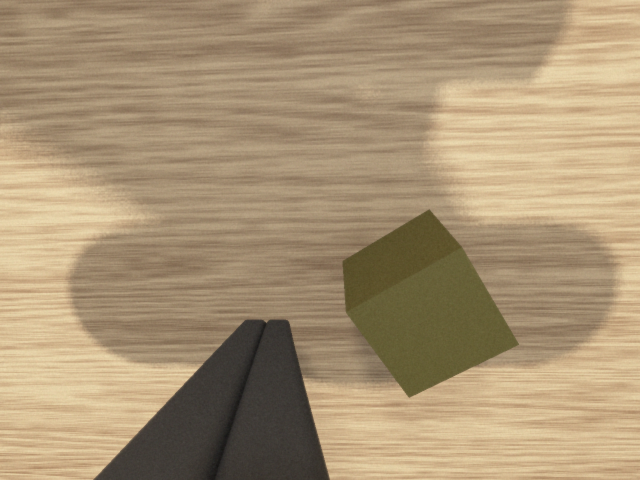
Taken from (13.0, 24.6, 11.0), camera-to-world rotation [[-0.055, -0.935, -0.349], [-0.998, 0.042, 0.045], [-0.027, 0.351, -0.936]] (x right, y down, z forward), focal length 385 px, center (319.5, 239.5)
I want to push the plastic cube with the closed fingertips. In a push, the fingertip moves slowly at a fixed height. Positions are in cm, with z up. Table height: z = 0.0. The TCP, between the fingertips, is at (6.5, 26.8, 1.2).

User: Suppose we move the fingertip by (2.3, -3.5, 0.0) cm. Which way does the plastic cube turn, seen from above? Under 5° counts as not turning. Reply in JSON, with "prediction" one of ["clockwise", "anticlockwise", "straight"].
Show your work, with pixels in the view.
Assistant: The push goes from (268, 333) to (384, 259).
In the view, it goes mostly right.
The center of mass is at (419, 297). Projected to the push's height, it's at (417, 292).
The push's line passes above the center of mass.
Pushing right, above the center of mass, turns it clockwise.
Answer: {"prediction": "clockwise"}
